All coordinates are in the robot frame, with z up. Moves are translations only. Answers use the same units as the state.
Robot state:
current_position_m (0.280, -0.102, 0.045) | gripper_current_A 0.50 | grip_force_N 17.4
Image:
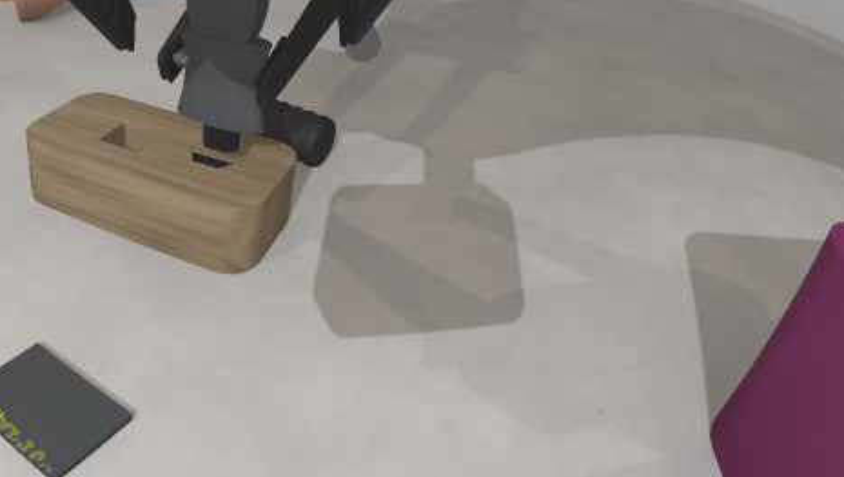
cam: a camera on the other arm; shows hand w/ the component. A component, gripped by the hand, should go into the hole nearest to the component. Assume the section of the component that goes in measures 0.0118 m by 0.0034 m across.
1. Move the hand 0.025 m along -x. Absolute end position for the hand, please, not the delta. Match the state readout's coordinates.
(0.255, -0.102, 0.045)
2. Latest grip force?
17.4 N
